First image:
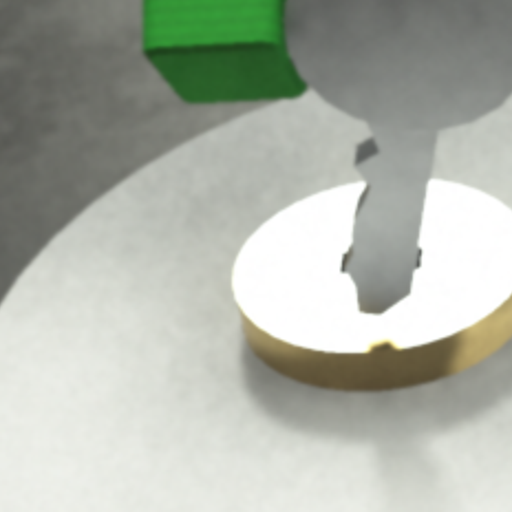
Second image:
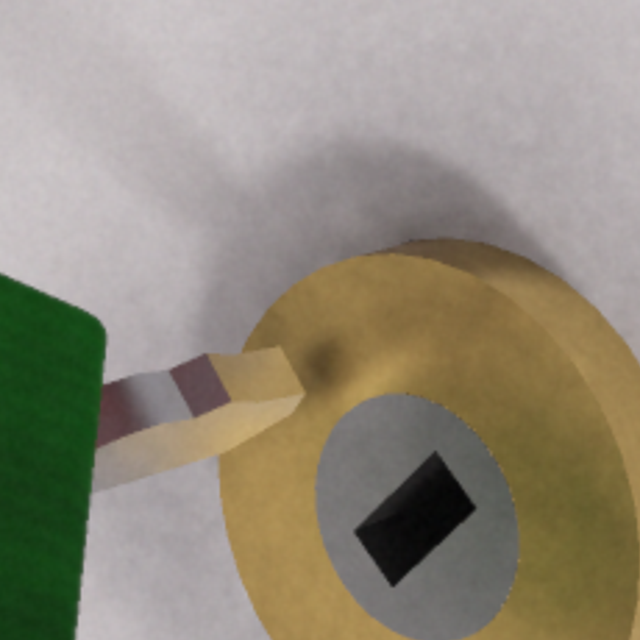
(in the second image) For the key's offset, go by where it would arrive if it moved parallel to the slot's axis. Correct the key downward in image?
Yes
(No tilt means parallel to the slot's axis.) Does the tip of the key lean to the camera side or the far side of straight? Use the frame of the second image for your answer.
It leans to the camera side, by 15.4°.
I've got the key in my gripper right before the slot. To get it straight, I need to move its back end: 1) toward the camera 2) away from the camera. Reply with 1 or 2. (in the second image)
1
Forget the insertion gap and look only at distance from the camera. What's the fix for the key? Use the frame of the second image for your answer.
Move it toward the camera.
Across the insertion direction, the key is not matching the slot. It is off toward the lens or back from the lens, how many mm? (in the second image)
Back from the lens, 3.0 mm.
